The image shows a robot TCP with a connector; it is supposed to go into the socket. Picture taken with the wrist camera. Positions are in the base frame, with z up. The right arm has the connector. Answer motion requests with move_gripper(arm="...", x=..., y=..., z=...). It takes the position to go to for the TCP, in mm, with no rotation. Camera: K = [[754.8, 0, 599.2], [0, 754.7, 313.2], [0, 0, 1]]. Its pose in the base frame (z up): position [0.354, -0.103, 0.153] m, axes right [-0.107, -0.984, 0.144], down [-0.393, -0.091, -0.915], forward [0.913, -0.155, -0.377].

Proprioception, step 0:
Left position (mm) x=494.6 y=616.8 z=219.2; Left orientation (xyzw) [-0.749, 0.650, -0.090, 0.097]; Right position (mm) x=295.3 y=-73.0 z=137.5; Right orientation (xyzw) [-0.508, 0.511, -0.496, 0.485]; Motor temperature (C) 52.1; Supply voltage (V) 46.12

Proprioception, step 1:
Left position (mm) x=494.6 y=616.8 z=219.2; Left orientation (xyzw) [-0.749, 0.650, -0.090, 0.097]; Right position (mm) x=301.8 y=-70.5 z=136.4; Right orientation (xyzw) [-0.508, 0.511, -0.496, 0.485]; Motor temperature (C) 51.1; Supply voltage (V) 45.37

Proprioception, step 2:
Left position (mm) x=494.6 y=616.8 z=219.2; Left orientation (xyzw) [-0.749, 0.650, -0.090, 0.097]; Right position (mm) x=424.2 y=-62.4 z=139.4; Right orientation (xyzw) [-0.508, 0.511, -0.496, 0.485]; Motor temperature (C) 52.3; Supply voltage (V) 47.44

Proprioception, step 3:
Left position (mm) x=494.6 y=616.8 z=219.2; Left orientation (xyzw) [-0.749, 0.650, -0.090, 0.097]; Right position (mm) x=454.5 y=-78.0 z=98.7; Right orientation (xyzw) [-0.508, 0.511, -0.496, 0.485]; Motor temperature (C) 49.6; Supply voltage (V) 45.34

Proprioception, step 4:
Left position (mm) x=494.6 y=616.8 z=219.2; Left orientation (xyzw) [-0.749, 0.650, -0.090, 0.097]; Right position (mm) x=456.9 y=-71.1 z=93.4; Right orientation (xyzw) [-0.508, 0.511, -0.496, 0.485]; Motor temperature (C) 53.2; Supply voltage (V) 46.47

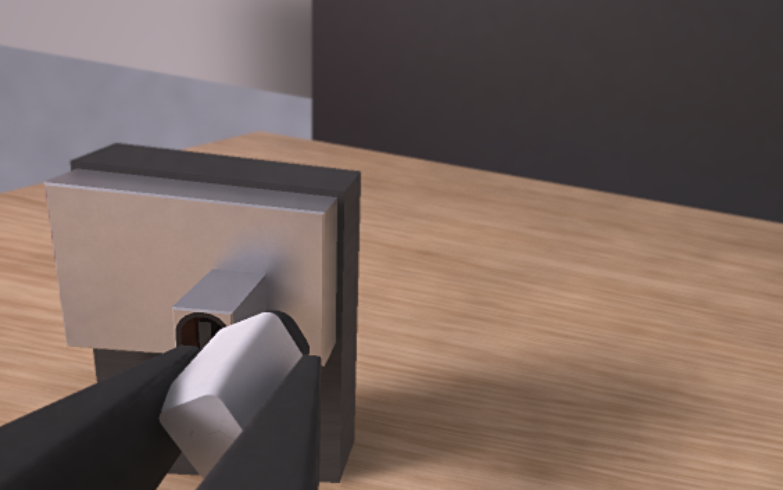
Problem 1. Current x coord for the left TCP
494.6 mm
